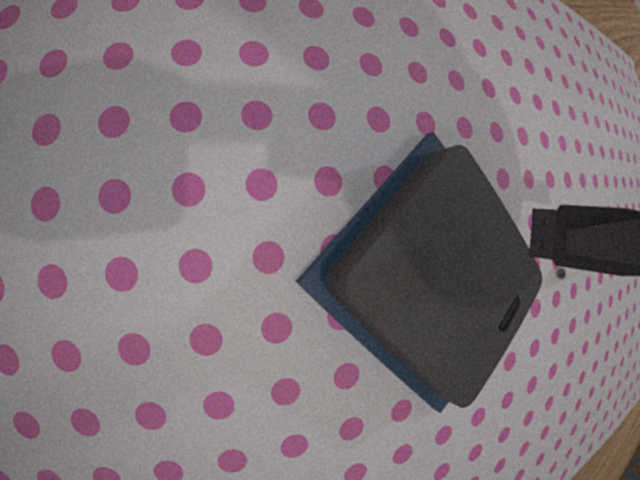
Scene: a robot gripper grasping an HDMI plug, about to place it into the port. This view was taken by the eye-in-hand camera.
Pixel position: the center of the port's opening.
[510, 314]
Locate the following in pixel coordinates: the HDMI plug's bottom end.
[533, 232]
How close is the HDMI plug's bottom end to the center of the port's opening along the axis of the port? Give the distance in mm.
13.7 mm
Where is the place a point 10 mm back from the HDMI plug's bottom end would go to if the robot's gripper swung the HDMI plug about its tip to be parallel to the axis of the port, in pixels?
[562, 231]
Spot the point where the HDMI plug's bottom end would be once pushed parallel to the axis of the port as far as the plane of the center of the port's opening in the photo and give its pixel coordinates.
[499, 233]
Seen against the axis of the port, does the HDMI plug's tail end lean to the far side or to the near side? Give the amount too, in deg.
Far side, 7 degrees
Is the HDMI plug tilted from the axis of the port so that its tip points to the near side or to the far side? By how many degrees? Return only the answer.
Near side, 7 degrees
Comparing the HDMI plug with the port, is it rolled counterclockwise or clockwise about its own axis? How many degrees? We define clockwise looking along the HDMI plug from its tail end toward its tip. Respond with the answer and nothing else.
Counterclockwise, 44 degrees
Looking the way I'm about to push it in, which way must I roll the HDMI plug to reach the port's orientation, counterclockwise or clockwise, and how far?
Clockwise, 44°.
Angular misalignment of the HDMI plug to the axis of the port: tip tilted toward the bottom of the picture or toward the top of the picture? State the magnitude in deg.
Up, 5 degrees
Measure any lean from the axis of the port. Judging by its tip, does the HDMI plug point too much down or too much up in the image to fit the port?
up
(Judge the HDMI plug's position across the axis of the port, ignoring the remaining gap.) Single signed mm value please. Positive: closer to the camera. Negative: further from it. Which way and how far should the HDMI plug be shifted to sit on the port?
-10.6
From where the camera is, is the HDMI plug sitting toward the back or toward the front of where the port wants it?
front
